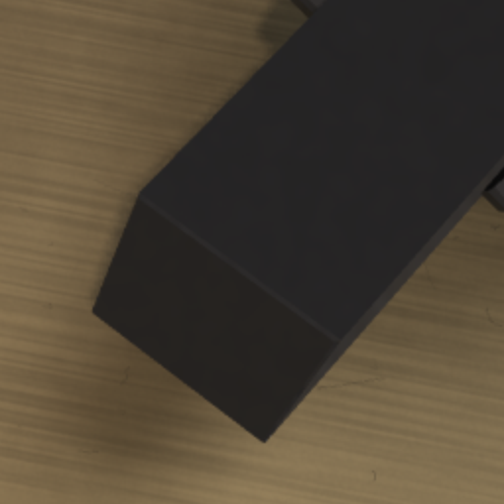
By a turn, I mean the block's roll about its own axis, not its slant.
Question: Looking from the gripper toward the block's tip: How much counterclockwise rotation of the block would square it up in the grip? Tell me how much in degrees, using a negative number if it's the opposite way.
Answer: 16
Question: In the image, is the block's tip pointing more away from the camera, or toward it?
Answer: toward
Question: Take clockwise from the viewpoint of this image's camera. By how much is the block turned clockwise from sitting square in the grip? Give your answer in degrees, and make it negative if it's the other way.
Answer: -16
